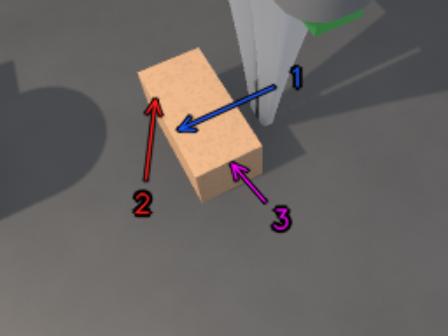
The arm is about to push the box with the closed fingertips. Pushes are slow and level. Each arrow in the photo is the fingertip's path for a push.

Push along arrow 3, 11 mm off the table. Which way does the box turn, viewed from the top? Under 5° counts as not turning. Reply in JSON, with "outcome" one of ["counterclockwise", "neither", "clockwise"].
{"outcome": "neither"}
